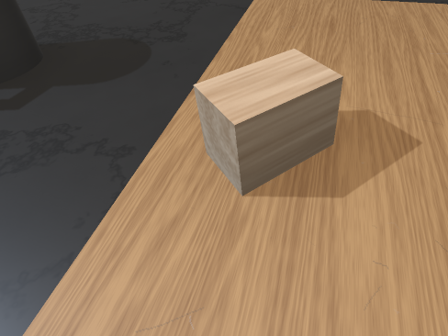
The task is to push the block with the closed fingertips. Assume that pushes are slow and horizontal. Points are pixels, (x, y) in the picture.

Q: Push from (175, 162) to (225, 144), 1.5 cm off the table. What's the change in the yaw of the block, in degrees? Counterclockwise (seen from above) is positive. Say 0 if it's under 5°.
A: 0
